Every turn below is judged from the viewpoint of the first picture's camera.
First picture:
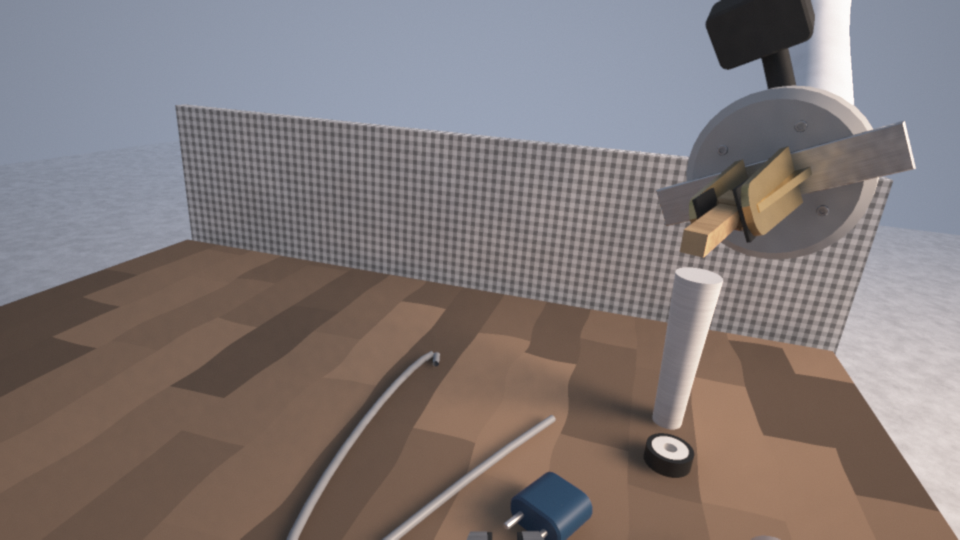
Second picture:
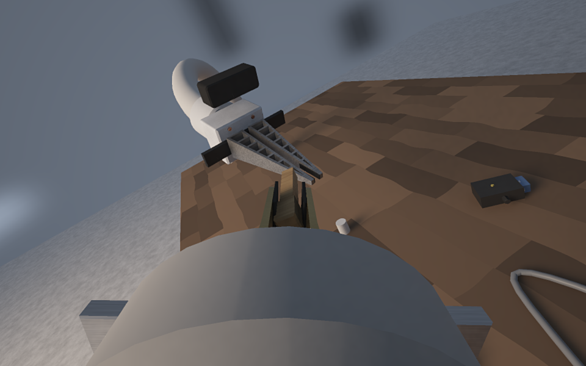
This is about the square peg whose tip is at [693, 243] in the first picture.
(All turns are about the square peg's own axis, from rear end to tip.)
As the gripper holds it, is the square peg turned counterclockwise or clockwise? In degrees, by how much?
clockwise, 25.9 degrees
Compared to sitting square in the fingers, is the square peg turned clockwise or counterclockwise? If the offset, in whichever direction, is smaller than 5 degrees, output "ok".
clockwise
